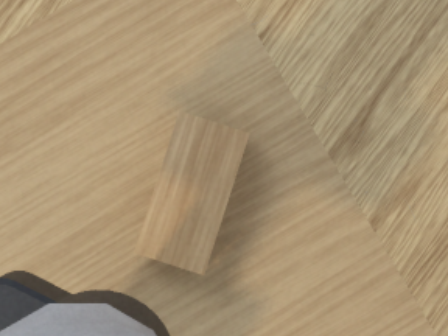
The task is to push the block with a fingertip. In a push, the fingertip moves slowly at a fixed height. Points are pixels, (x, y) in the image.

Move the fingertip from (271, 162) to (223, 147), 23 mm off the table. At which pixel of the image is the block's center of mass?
(192, 192)

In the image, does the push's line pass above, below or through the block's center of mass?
Above it

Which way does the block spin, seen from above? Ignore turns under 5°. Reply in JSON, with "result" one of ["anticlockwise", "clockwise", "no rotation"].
{"result": "anticlockwise"}
